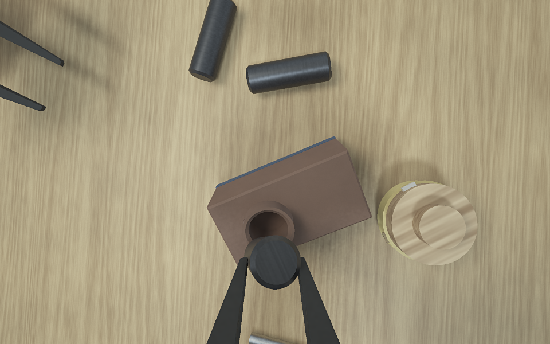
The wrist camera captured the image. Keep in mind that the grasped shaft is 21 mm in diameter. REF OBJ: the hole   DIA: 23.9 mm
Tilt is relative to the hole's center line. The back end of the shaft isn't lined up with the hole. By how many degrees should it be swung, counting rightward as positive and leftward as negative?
-6°
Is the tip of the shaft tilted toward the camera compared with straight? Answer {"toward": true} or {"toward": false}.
{"toward": false}
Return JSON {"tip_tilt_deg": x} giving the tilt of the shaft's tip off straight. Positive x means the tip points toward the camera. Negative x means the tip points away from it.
{"tip_tilt_deg": -30}
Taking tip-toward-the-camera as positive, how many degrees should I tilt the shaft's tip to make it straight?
30 degrees
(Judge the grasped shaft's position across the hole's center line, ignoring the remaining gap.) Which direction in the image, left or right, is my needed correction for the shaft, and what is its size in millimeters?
Right, 3.4 mm
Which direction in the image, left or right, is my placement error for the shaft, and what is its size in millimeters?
Left, 3.4 mm
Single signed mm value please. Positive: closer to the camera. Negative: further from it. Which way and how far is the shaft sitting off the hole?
-11.9
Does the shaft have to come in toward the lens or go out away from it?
in
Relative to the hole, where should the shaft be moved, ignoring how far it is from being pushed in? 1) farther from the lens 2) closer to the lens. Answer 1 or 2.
2
